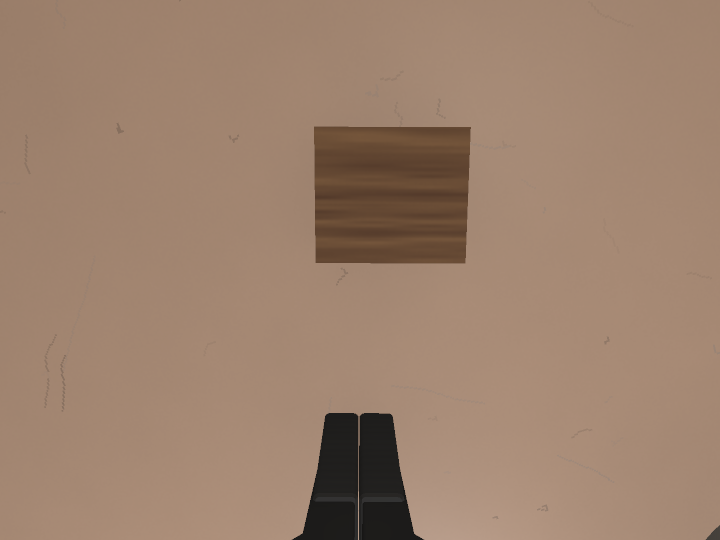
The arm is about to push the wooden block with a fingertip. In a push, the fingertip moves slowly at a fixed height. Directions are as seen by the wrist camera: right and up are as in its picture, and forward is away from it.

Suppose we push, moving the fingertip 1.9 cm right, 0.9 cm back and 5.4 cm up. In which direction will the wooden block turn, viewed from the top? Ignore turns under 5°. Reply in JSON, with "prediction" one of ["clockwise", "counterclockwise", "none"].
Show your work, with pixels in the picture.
The push goes from [358, 442] to [435, 230].
In the picture, it goes mostly up.
The center of mass is at [389, 195].
The push's line passes right of the center of mass.
Pushing up, right of the center of mass, turns it counterclockwise.
Answer: {"prediction": "counterclockwise"}

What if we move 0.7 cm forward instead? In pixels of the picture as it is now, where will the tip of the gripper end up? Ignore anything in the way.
[358, 433]

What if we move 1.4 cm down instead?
[358, 497]
